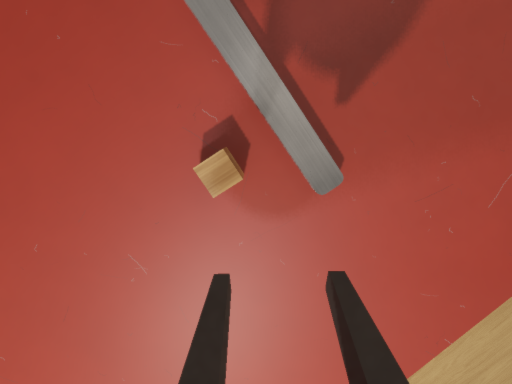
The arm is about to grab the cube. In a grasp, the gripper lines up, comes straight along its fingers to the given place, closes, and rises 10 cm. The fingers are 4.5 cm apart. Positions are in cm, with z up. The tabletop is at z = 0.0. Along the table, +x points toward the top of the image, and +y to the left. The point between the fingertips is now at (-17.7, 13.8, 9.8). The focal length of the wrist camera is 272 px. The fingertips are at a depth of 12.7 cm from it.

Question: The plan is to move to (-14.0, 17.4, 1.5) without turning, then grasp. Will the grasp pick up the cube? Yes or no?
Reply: Yes
